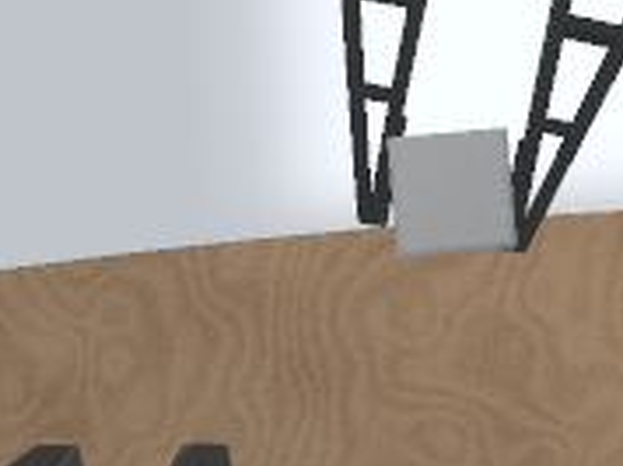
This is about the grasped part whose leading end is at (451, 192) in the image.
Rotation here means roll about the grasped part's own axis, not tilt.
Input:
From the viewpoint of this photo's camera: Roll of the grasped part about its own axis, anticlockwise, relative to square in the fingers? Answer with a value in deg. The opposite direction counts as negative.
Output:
+16
